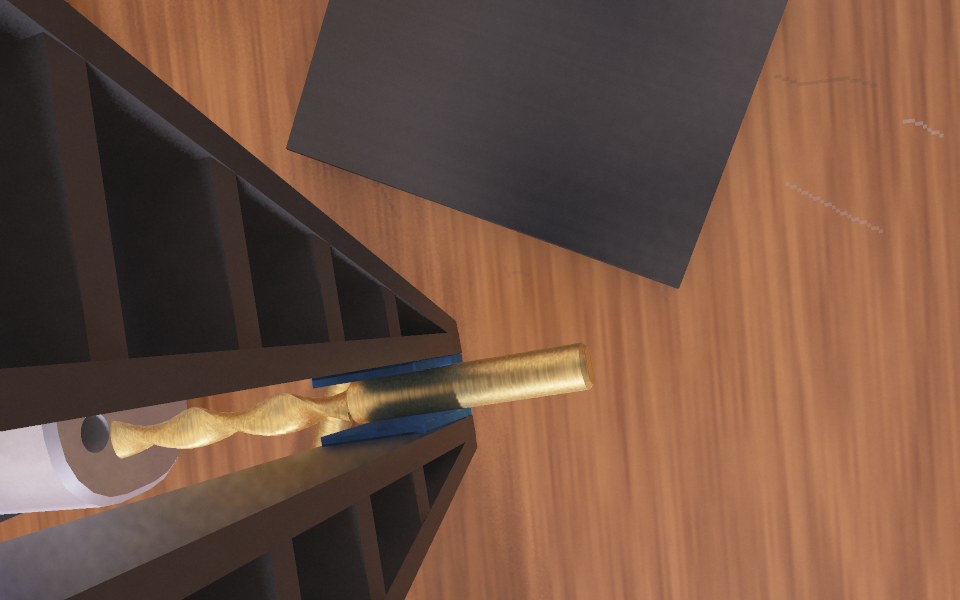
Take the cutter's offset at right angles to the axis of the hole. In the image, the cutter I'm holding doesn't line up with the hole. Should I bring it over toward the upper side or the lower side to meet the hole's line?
upper
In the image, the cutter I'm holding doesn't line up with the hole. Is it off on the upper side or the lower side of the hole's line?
lower
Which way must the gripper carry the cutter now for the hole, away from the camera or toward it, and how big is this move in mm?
Away from the camera, 2.1 mm.
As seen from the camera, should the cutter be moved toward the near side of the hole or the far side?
far
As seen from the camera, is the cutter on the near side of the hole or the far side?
near
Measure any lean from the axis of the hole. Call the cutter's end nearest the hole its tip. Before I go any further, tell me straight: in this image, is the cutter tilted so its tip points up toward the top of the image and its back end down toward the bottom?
No
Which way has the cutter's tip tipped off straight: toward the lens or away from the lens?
Away from the lens, by 4°.
